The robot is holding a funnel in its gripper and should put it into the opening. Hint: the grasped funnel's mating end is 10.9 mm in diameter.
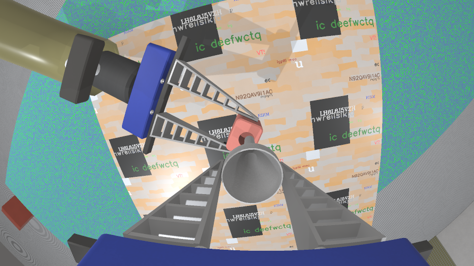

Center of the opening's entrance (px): (246, 139)
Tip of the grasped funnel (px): (249, 140)
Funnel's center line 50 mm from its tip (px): (250, 160)
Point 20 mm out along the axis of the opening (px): (246, 146)
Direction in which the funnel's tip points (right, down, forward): [0.03, -0.24, 0.97]

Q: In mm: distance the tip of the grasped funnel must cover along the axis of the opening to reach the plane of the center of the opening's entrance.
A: Hard to tell at this size: probably 0 to 21 mm. A closer look would help.
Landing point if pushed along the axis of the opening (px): (249, 139)
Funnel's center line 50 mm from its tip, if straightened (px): (250, 160)
